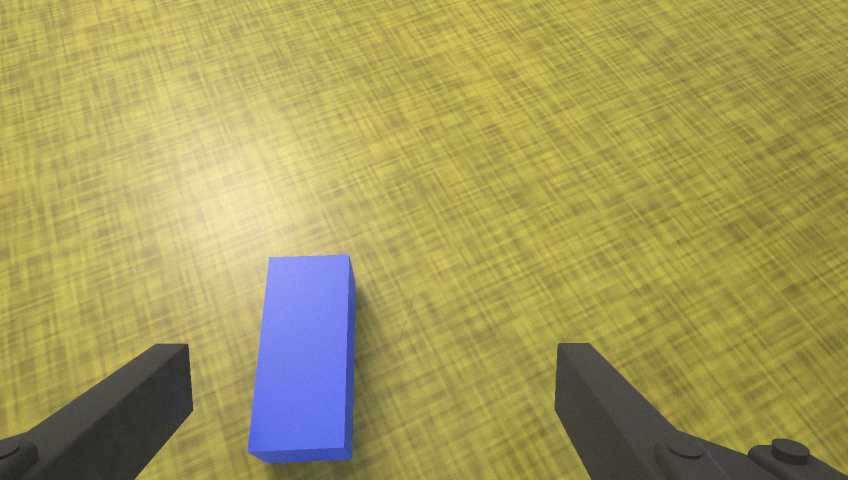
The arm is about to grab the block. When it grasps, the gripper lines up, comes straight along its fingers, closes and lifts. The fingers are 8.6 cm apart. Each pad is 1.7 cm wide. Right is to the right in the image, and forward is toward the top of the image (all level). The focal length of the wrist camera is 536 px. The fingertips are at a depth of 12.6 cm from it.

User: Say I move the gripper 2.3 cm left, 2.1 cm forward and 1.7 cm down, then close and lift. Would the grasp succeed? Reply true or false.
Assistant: true
